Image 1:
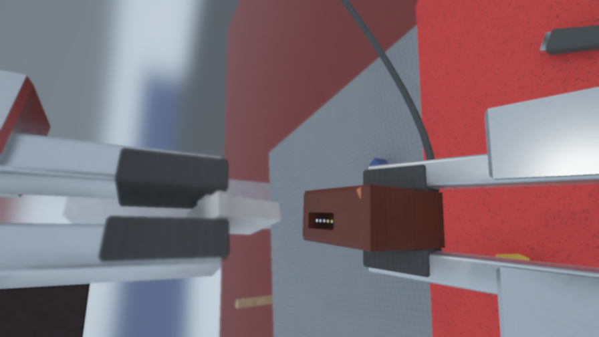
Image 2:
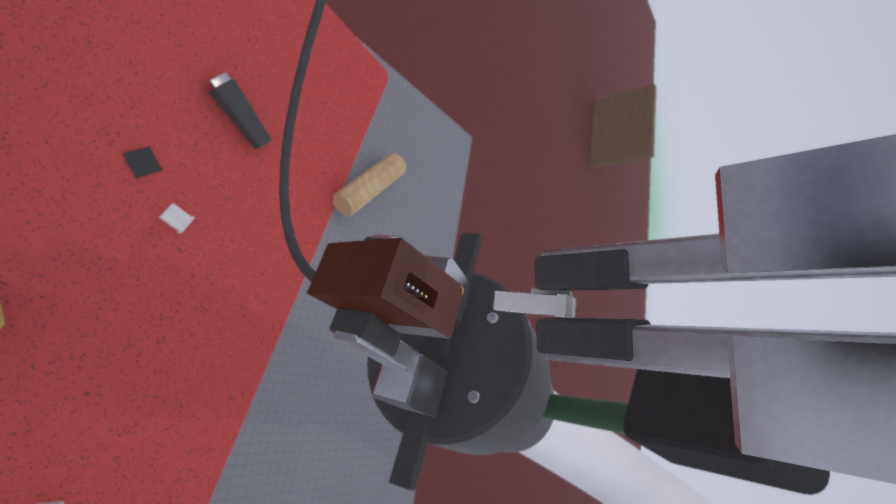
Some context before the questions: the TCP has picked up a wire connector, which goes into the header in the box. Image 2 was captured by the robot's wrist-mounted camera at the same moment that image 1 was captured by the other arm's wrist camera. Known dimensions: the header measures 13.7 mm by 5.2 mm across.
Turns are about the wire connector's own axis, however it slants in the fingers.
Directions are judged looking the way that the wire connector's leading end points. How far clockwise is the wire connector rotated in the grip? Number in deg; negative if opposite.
+3
